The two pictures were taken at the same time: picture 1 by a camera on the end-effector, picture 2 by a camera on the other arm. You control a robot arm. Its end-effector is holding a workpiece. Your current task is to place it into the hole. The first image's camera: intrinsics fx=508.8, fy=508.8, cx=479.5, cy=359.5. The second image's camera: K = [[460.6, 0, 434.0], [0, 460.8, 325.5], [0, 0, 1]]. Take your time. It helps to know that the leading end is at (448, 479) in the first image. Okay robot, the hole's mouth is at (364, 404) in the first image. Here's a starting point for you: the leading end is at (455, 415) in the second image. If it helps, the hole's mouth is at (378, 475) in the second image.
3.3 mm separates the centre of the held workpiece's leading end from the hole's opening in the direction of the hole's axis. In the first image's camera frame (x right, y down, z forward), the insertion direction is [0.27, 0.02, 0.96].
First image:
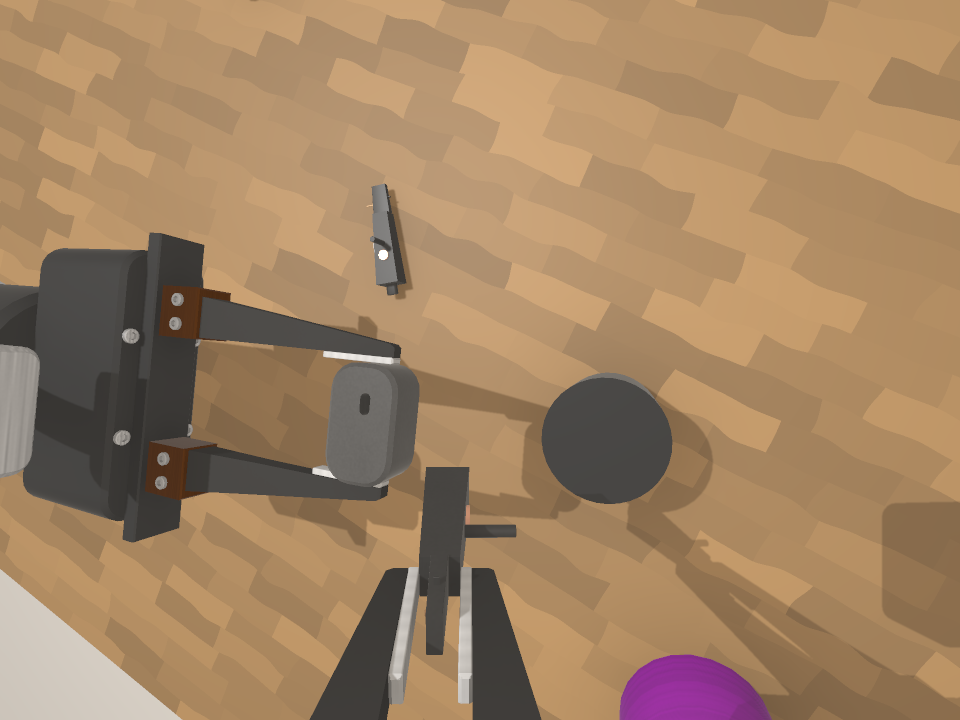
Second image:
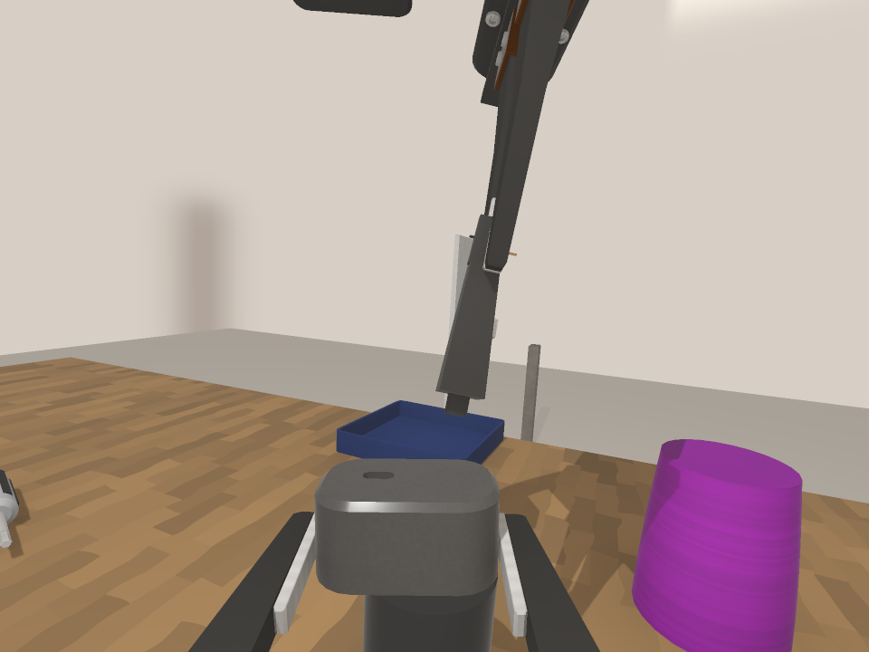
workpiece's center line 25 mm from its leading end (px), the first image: (443, 533)
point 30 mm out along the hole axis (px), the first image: (295, 413)
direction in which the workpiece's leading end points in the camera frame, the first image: [-0.02, -0.20, 0.98]
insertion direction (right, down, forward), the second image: [-0.01, 0.99, 0.12]
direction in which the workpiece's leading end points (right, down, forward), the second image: [-0.20, 0.96, -0.19]
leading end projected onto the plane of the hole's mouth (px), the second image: (455, 428)
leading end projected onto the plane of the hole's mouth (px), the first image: (452, 477)

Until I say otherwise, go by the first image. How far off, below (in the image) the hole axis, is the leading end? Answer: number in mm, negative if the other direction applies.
25

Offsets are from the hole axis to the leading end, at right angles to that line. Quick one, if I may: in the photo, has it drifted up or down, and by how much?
Down, 25 mm

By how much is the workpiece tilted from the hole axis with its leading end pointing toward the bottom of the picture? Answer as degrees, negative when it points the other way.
-17

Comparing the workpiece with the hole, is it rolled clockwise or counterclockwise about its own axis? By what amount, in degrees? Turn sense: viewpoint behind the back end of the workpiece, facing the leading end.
counterclockwise, 4°

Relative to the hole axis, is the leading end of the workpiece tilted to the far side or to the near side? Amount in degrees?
far side, 12°

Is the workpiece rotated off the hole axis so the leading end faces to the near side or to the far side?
far side

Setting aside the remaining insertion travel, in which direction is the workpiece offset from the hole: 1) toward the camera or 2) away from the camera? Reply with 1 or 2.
1

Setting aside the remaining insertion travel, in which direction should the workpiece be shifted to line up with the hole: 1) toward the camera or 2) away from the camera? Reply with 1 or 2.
2
